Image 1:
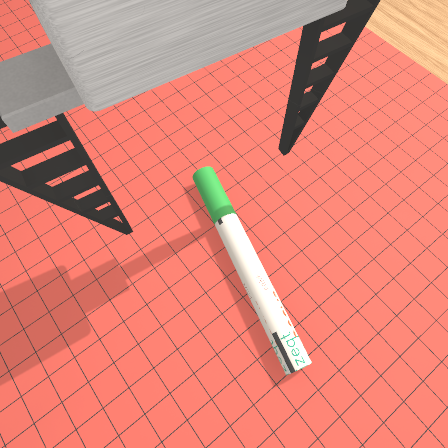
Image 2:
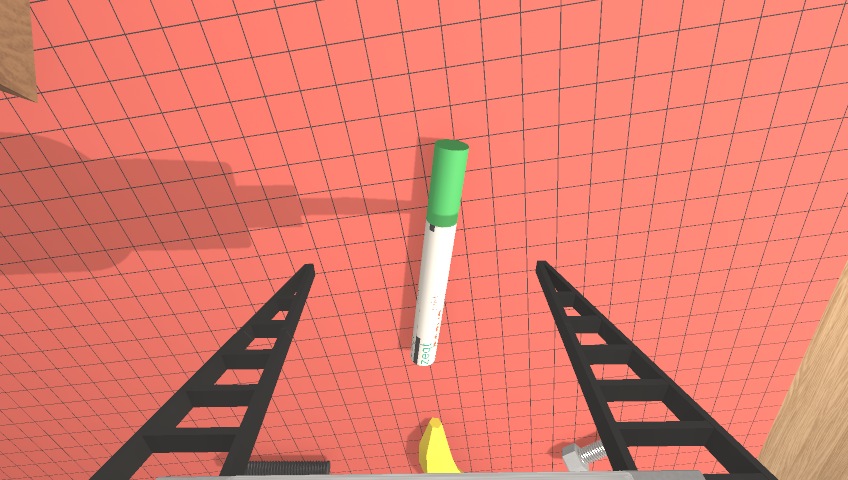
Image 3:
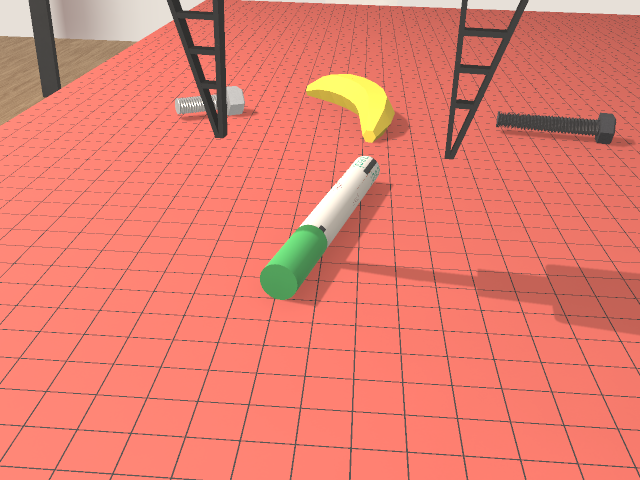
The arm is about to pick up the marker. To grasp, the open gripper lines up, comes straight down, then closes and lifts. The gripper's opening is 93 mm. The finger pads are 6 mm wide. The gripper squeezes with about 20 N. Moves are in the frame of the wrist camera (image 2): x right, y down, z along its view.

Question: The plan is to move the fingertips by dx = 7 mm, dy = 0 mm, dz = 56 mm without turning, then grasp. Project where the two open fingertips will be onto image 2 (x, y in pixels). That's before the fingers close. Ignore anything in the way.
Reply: (353, 261) and (521, 259)

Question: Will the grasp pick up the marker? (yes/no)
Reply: yes

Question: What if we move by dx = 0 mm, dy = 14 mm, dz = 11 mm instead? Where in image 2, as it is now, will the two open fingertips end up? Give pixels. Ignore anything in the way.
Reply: (320, 298) and (529, 296)

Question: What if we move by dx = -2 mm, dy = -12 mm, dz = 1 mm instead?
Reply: (311, 241) and (531, 238)

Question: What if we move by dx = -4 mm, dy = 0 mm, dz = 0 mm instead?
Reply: (303, 269) and (525, 266)

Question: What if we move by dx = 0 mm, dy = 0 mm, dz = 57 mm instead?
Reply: (341, 262) and (508, 259)
